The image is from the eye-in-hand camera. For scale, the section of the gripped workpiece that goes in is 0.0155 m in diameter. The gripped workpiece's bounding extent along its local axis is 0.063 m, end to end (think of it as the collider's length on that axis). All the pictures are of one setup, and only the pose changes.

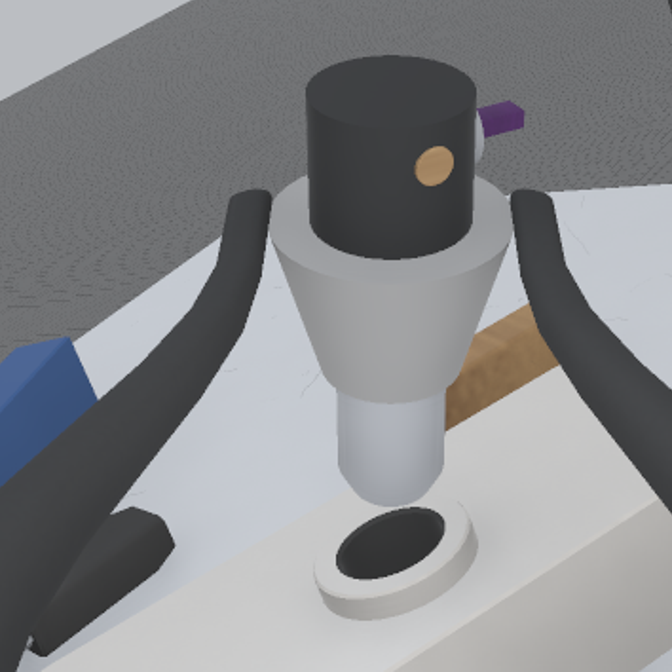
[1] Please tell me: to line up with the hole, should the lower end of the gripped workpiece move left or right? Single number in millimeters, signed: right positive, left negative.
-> -3.5
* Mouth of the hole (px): [390, 542]
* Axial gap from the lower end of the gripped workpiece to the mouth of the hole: 9.9 mm

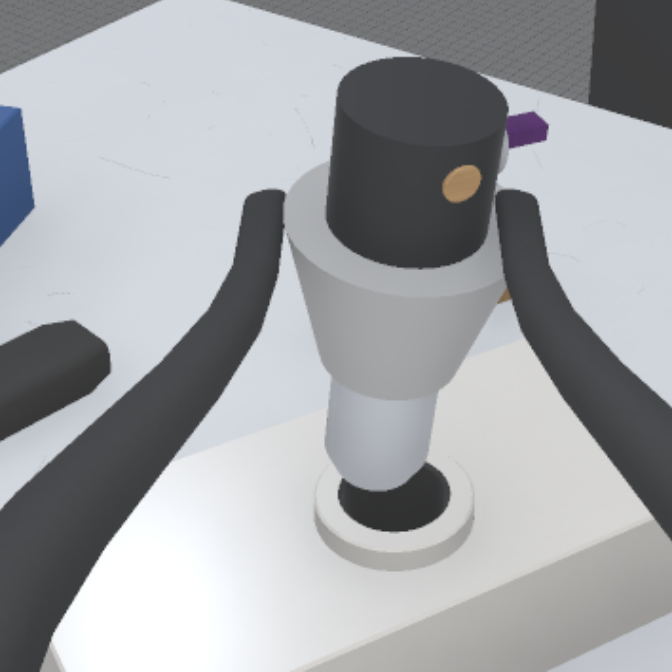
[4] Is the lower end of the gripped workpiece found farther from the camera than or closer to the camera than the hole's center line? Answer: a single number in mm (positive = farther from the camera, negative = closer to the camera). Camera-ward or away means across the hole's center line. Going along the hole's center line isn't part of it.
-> -2.9
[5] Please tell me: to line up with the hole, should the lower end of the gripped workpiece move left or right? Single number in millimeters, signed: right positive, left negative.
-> +3.0
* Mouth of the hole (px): [394, 492]
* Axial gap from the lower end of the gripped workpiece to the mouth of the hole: 8.7 mm

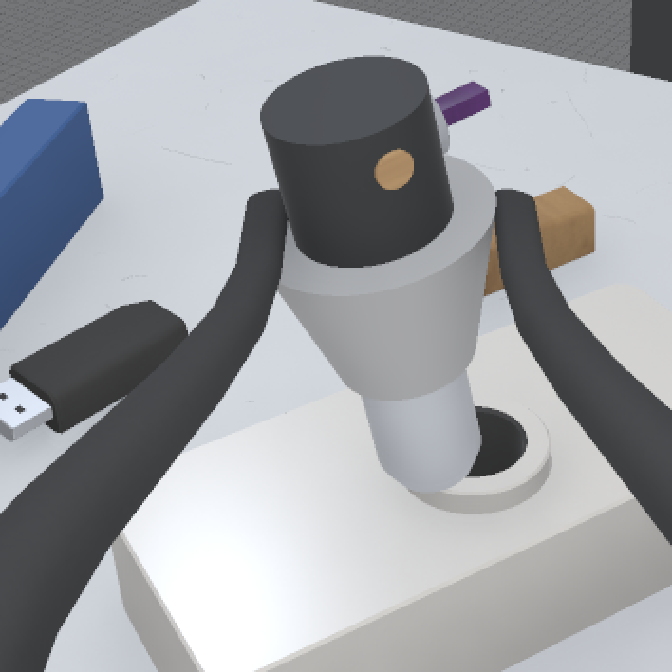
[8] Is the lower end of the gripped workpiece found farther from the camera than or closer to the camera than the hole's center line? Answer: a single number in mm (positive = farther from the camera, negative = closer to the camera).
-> -15.5
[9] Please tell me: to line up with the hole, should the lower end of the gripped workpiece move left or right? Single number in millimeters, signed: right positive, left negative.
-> +6.3
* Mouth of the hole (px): [473, 440]
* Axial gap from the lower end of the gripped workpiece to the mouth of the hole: 9.1 mm

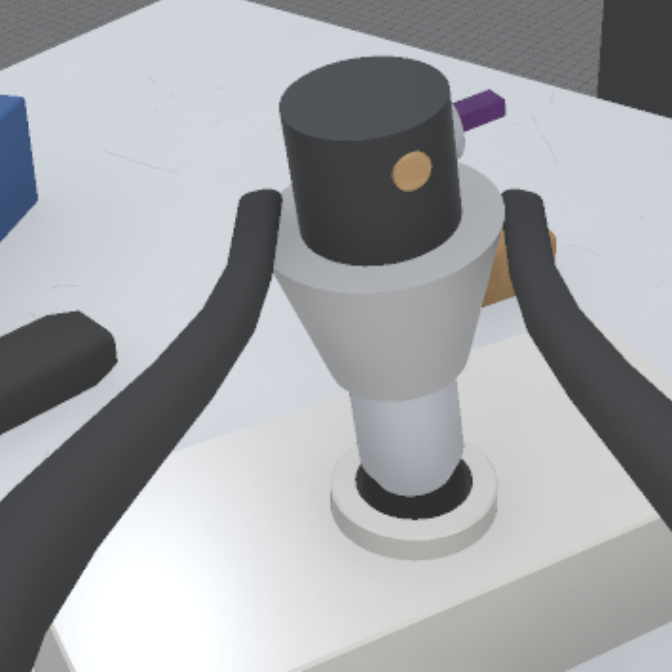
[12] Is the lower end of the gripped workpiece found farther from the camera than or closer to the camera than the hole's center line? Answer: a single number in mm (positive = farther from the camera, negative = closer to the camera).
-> +1.7
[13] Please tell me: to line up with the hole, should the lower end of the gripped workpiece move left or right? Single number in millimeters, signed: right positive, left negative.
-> +0.1
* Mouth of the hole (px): [414, 479]
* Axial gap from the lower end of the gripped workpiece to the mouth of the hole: 0.9 mm

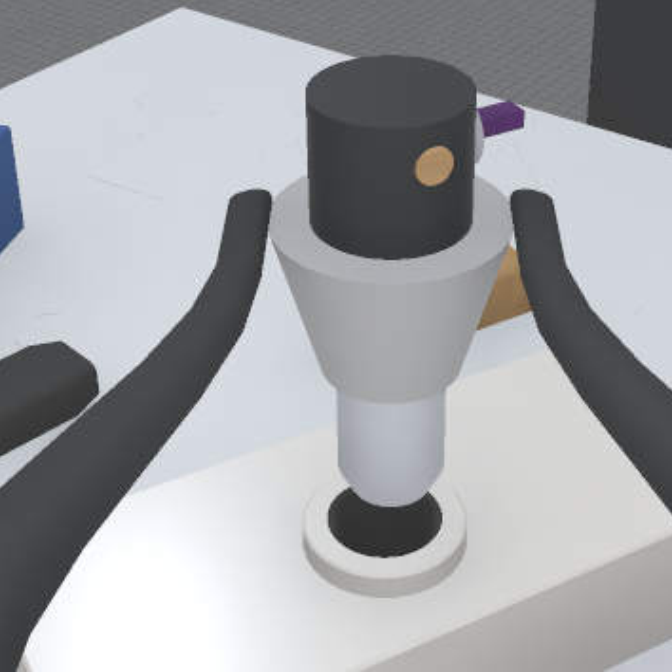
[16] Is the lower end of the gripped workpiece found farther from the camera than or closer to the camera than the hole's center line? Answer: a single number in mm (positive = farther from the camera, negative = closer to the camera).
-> -1.4
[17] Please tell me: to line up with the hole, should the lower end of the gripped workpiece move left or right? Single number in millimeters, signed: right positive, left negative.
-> -0.9
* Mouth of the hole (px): [384, 516]
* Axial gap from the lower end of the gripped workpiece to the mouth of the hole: 8.4 mm

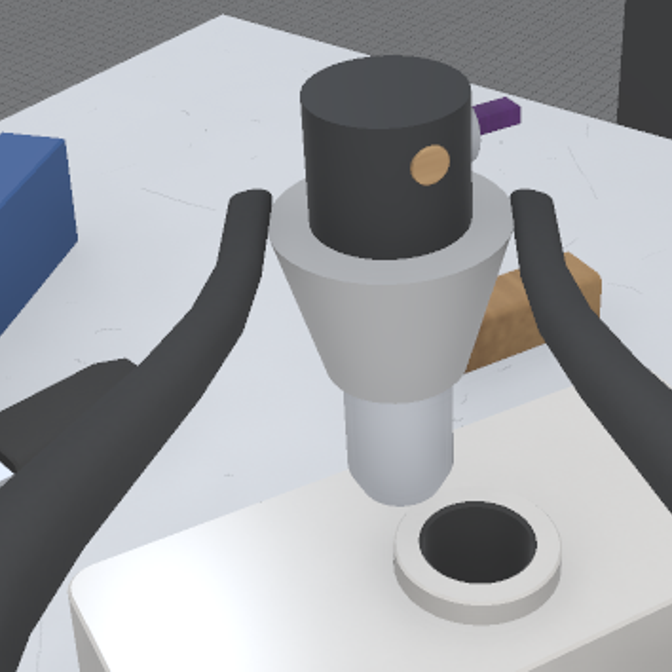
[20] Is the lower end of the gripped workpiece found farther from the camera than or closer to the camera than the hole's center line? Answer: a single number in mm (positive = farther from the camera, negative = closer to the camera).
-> +3.7
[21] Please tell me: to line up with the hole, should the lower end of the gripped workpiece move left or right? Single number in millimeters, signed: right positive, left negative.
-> +11.3
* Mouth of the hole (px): [477, 541]
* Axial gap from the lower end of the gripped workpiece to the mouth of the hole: 8.4 mm

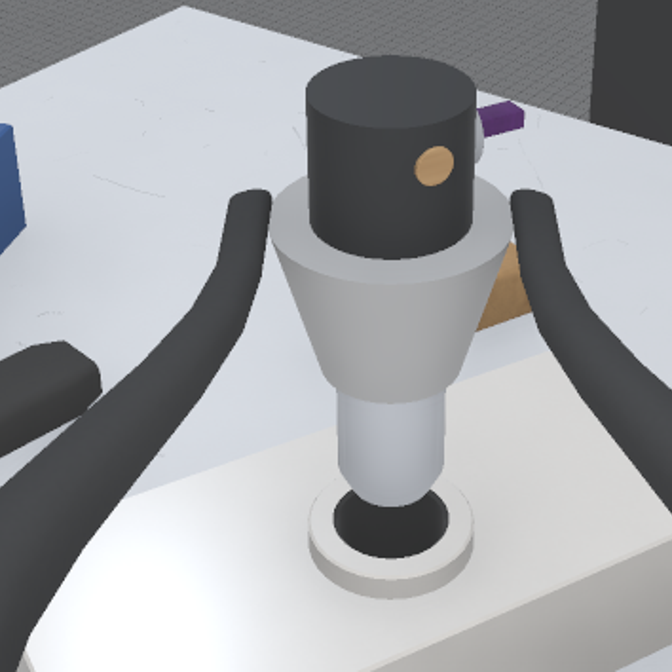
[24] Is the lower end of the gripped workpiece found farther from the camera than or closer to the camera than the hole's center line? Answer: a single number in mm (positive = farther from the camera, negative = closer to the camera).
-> 0.0
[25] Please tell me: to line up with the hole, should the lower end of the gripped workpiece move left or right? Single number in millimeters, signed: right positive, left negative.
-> 0.0
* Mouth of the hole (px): [391, 517]
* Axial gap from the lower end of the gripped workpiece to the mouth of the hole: 7.3 mm

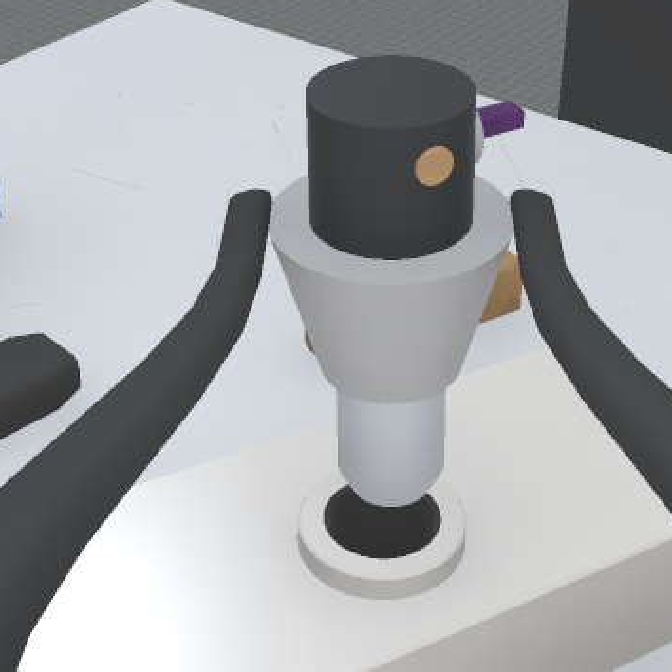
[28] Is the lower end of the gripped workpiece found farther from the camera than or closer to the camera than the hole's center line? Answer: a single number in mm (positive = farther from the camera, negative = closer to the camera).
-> +2.5
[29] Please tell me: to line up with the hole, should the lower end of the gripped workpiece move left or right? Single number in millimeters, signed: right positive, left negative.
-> -1.1
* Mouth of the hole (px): [382, 516]
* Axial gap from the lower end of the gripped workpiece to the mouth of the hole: 5.0 mm
